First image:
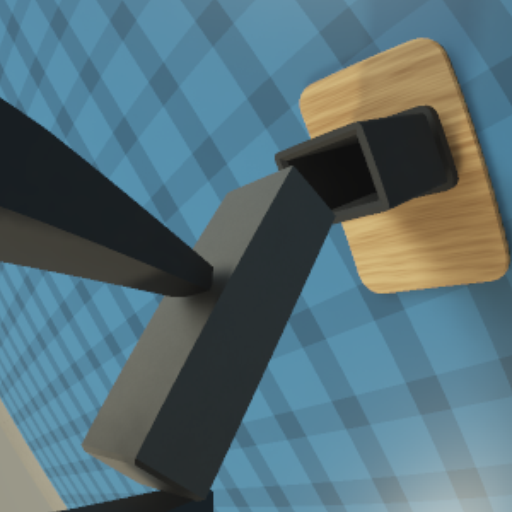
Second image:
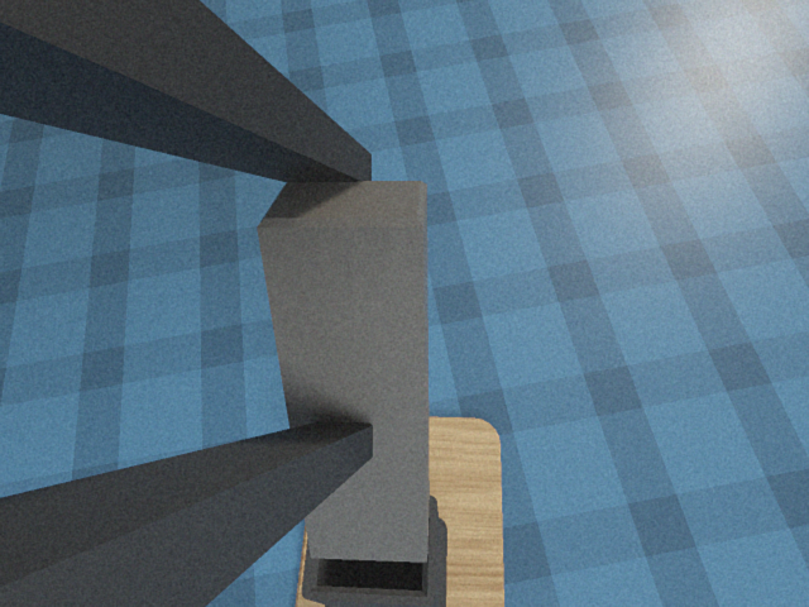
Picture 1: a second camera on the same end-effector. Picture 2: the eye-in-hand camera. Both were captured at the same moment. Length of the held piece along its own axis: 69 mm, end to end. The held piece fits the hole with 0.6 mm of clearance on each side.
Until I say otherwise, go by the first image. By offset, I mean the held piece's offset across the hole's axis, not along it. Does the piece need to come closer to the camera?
Yes.

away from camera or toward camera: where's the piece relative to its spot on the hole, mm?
away from camera, 2 mm

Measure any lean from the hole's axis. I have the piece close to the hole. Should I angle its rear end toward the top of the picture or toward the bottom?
Top

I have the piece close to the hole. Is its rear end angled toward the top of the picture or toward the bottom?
Bottom

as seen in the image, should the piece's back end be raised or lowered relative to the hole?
it should be raised.

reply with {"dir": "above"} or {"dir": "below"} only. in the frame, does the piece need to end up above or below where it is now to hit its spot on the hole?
{"dir": "above"}
